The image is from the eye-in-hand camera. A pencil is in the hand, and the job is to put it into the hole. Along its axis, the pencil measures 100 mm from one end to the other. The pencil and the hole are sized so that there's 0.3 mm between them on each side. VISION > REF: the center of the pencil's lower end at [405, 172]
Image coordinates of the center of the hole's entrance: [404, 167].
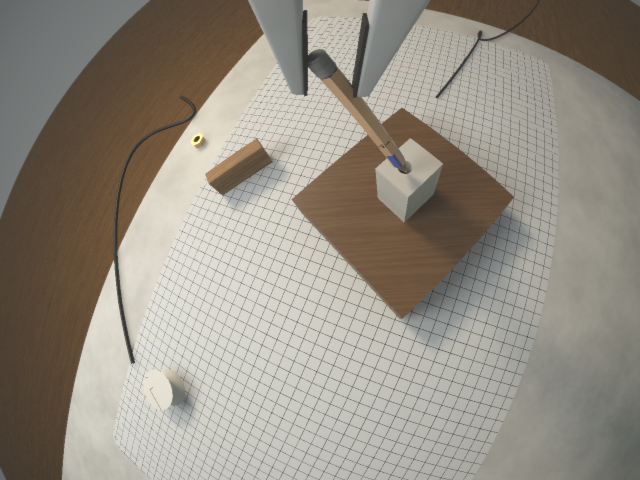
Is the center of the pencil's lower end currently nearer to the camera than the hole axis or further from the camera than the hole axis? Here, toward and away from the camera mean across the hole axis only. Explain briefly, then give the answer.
Leading end at [405, 172], hole at [404, 167]
Gap along the axis ≈ 1.3 mm
Pushed straight in, it lands at [405, 173]
Its miss has a component of 5.7 px nearer to the camera
Scale that way ≈ 1.34 px/mm
Offset = 5.7 / 1.34 = 4.3 mm
Answer: Nearer
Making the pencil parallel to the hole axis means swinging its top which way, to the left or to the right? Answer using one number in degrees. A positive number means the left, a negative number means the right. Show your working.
Leading end at [405, 172]
50 mm back along its center line: [372, 125]
If it were straight, that would be at [410, 120]
The difference has a component of 37.9 px to the left
At about 2.06 px/mm, that's 37.9 / 2.06 = 18.4 mm
Its top leans asin(18.4 / 50) = 22° that way, so its leading end points to the right
Answer: -22
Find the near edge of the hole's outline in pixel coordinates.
[404, 173]
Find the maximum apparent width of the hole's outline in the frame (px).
15 px
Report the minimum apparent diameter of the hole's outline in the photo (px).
13 px
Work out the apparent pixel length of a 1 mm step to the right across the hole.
1.6
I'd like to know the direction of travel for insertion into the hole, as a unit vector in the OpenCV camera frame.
[0.22, 0.29, 0.93]
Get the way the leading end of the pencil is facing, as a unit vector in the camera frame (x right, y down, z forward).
[0.56, 0.27, 0.78]
